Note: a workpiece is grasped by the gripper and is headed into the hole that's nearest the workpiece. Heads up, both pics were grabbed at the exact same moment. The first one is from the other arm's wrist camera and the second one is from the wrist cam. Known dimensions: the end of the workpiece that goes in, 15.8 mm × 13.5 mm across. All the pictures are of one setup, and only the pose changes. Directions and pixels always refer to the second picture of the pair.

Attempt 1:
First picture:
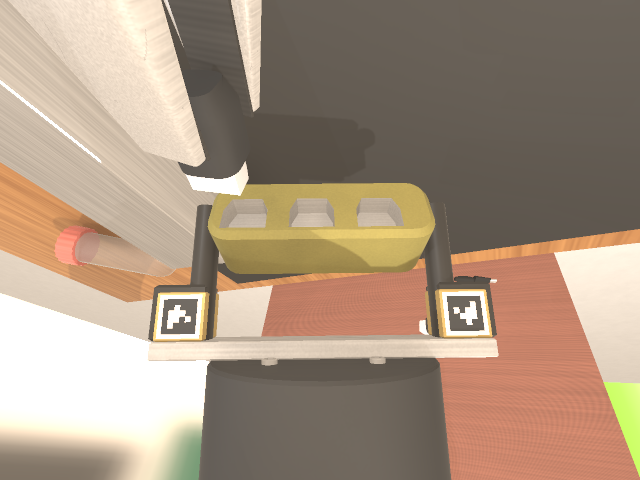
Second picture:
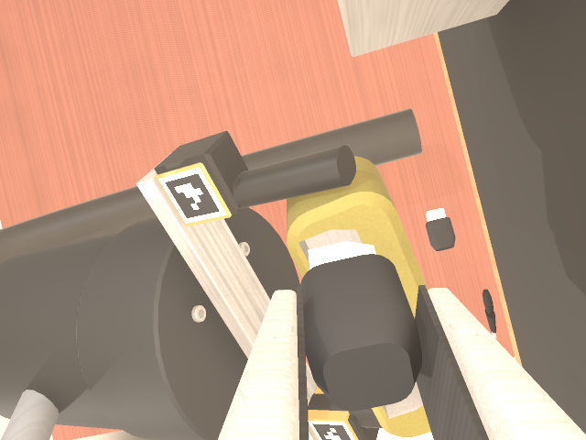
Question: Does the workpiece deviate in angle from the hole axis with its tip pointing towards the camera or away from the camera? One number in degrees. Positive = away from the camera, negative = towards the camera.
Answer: 0.0
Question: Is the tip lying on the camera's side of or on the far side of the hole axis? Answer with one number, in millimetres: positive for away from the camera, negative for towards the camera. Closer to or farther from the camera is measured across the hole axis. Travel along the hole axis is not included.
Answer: -5
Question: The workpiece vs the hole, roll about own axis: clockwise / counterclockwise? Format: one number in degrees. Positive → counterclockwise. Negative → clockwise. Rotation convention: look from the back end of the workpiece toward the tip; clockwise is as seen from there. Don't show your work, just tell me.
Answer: -10.2

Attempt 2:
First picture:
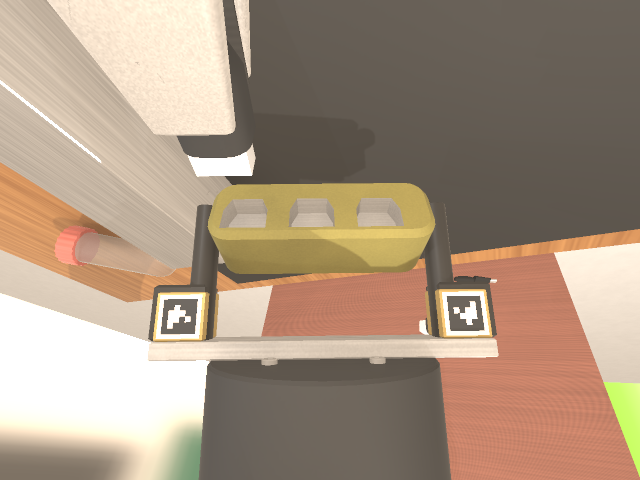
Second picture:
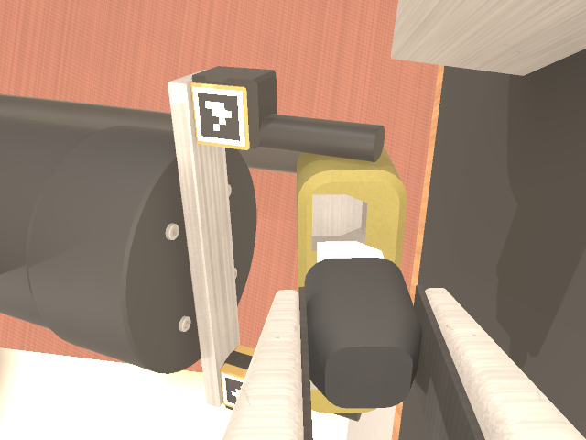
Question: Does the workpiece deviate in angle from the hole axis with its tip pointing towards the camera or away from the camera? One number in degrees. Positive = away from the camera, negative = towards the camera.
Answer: 0.0
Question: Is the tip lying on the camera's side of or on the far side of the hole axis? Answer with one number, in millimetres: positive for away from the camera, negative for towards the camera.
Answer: 0
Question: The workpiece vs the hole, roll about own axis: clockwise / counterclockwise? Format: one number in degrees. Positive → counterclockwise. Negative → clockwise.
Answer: 0.0

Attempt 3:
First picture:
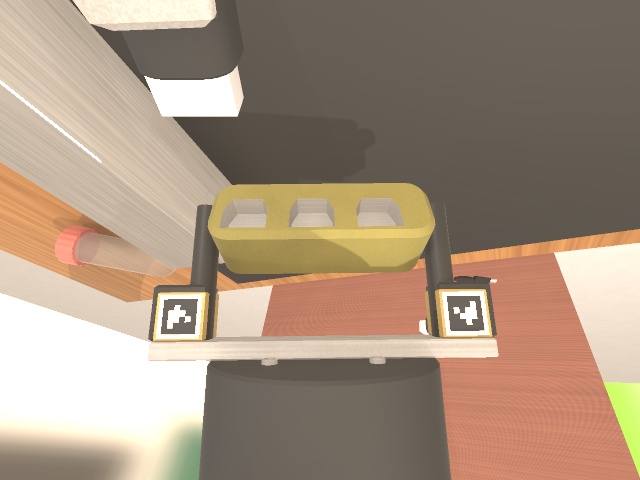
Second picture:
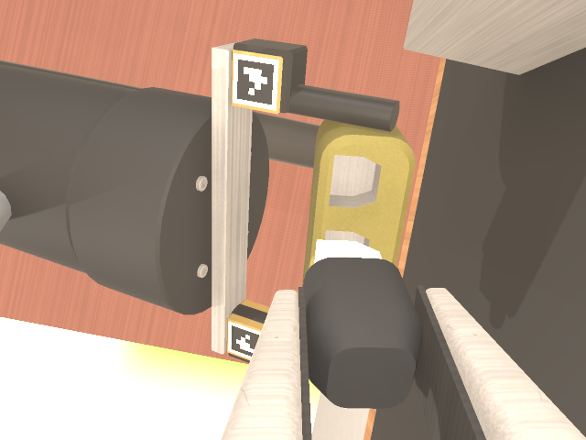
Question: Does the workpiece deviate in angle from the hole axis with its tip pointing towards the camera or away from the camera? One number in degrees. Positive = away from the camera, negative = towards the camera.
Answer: -1.1
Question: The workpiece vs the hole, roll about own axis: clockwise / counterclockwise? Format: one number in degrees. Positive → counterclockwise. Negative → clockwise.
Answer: 0.3
